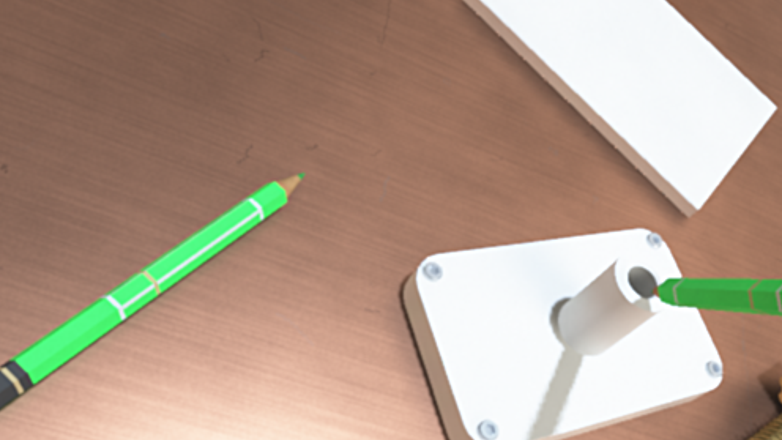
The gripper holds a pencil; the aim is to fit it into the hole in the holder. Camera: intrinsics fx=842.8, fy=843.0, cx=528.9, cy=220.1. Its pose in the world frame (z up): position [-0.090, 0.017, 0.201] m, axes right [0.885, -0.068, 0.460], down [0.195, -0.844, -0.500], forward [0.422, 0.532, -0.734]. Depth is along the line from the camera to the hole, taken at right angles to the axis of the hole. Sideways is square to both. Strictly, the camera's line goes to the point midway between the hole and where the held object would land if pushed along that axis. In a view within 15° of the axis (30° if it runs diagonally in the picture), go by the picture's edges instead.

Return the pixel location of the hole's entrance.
[644, 280]
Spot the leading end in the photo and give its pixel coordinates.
[652, 291]
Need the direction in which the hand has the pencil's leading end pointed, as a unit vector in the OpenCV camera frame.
[-0.28, 0.06, 0.96]
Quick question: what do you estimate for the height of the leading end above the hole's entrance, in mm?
2
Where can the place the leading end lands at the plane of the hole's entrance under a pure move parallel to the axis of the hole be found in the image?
[648, 294]
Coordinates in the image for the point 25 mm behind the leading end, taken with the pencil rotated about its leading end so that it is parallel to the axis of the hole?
[711, 245]
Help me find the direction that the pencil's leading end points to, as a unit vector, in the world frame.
[0.16, 0.48, -0.86]
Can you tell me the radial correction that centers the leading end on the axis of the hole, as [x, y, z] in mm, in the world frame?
[-0.6, 4.1, 0.0]
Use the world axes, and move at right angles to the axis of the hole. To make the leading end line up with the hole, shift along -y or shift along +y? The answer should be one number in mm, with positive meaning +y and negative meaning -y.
+4
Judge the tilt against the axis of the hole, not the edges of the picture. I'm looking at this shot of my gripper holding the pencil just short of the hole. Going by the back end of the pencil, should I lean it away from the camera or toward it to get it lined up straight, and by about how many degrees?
Away from the camera, 26°
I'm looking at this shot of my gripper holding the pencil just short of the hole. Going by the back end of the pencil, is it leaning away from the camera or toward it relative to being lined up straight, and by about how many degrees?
Toward the camera, 26°
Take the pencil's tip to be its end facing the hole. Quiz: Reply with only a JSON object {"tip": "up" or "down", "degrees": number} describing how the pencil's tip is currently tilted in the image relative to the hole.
{"tip": "up", "degrees": 16}
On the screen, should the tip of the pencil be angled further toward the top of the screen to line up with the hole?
No
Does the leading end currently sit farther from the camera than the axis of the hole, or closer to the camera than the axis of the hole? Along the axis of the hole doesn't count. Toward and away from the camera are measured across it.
Closer
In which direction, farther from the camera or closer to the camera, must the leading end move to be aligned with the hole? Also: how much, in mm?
2 mm farther
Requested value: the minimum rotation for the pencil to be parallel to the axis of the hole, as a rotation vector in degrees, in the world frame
[-29, 10, 0]
